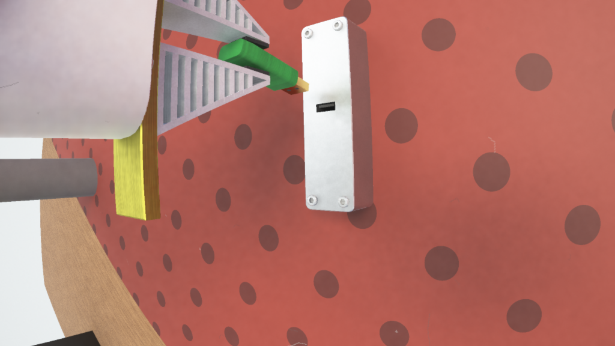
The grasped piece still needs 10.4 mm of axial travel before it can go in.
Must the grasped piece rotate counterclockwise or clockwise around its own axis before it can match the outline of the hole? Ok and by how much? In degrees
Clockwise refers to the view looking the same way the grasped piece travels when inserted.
Clockwise, 1°
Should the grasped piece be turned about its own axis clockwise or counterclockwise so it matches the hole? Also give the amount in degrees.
Clockwise, 1°
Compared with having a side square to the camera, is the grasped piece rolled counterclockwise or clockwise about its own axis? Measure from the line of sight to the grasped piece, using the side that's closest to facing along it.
Counterclockwise
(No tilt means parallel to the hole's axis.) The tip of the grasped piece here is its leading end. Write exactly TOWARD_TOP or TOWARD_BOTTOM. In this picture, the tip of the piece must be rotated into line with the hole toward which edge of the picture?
TOWARD_TOP
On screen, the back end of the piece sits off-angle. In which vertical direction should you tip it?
Down
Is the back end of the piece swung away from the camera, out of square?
Yes
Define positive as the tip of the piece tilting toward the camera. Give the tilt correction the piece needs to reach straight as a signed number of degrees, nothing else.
-5
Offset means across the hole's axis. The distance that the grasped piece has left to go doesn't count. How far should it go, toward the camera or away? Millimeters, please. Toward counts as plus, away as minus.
+11 mm
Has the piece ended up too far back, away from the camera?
Yes
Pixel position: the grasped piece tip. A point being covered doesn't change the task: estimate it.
(300, 89)
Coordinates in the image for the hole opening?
(325, 107)
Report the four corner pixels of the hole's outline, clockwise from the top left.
(315, 104), (335, 101), (335, 110), (316, 112)
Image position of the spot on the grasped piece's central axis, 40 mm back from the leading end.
(245, 58)
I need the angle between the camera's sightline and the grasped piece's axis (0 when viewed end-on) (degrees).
45°
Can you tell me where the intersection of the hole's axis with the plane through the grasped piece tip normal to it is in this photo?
(314, 104)
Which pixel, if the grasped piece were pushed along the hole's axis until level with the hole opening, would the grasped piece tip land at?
(311, 92)
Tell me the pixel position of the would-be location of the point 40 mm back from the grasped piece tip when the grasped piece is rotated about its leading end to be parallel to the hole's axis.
(245, 75)
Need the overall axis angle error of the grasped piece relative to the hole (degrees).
12°
